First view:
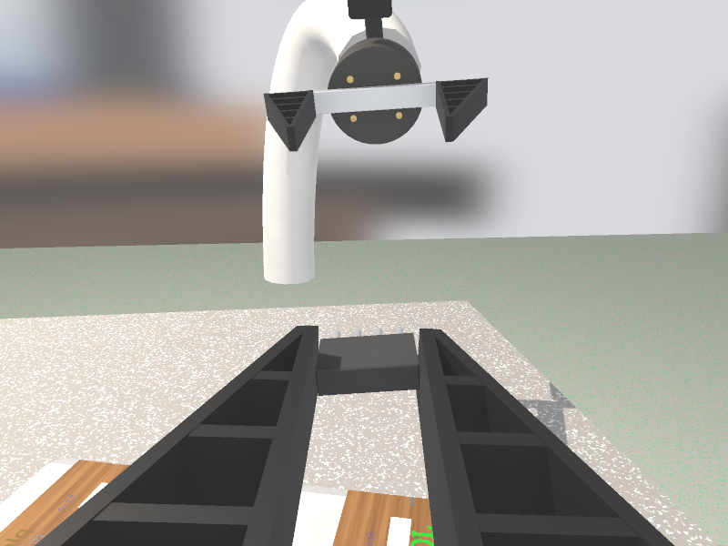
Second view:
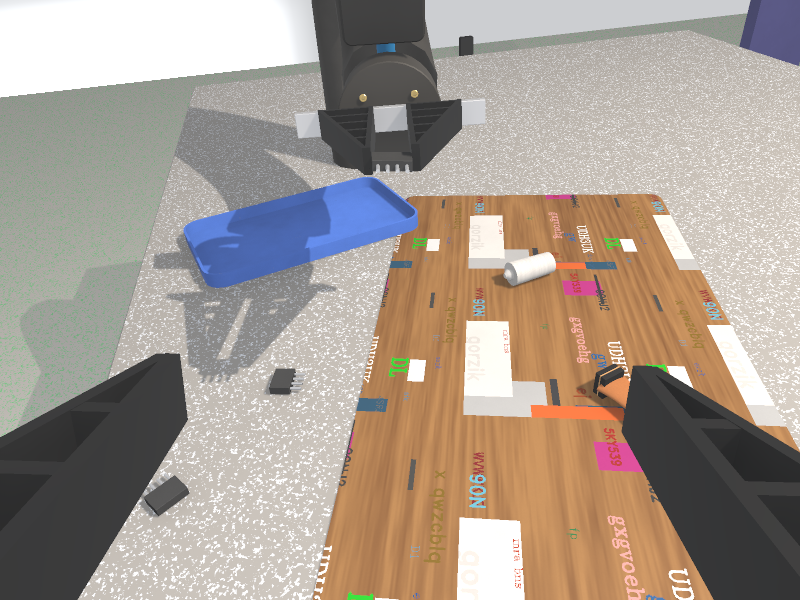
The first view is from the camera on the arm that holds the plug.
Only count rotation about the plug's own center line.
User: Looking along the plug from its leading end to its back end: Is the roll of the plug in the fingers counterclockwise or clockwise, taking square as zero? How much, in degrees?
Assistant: Clockwise, 6°
